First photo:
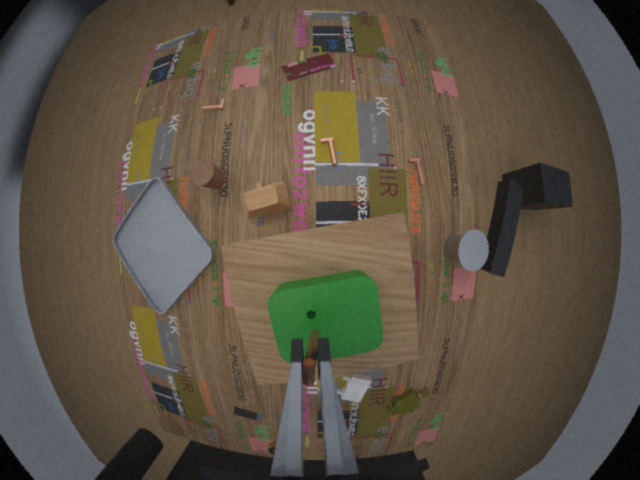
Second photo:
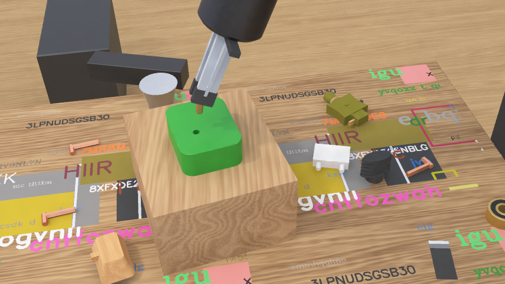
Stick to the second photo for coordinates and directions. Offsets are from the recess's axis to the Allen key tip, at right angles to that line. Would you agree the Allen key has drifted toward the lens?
No

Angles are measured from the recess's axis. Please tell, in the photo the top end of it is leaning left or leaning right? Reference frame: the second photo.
right

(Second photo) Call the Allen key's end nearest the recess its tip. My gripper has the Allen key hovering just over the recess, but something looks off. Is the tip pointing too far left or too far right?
Too far left.

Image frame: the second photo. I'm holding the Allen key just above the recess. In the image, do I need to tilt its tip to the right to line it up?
Yes

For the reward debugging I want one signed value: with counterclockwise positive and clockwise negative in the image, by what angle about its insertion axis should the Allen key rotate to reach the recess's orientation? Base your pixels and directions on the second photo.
13°

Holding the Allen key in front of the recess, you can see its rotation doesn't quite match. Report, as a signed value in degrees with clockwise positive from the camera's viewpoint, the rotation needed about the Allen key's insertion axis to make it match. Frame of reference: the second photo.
-13 degrees

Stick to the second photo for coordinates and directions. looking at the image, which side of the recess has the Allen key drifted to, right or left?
right

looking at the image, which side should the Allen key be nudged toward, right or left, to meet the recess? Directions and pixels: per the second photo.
left
